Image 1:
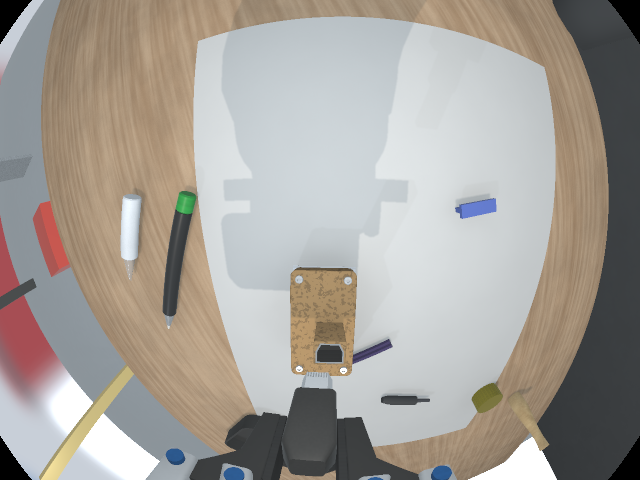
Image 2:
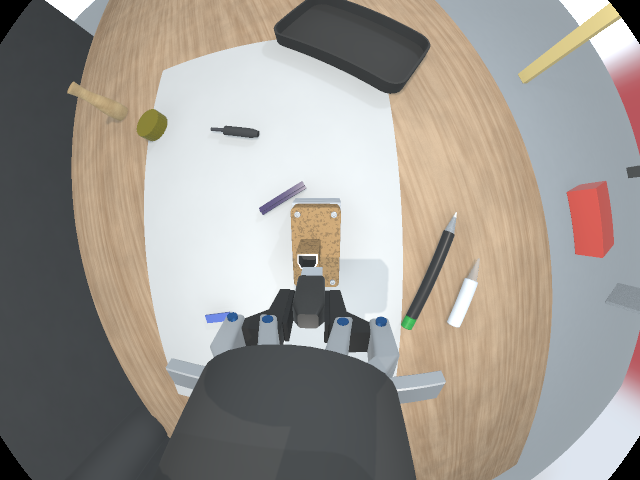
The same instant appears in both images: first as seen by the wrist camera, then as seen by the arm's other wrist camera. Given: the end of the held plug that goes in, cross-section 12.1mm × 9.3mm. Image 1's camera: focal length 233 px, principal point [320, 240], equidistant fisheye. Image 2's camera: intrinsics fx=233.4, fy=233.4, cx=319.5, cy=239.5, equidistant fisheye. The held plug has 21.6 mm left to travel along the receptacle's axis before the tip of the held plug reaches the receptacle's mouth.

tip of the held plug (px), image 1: [317, 380]
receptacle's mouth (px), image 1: [329, 353]
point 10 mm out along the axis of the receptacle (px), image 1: [329, 363]
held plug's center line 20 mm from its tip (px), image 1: [314, 411]
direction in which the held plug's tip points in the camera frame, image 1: [0.05, 0.01, 1.00]
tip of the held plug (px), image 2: [312, 273]
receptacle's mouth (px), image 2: [307, 261]
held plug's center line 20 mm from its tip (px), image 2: [310, 290]
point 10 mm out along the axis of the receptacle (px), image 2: [306, 268]
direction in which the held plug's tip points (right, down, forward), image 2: [0.02, -0.34, 0.94]
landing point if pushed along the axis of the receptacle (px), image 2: [314, 258]
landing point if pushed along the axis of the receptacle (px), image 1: [319, 357]
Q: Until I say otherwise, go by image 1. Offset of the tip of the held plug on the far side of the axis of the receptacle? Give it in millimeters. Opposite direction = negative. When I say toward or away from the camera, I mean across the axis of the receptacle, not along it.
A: 2.4
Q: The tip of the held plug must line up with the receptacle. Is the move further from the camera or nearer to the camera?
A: nearer
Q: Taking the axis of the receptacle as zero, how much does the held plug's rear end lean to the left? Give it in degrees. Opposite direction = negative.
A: 0.7
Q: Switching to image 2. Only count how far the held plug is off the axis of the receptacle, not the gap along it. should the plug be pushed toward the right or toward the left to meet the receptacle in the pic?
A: toward the left
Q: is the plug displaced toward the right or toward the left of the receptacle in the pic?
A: toward the right
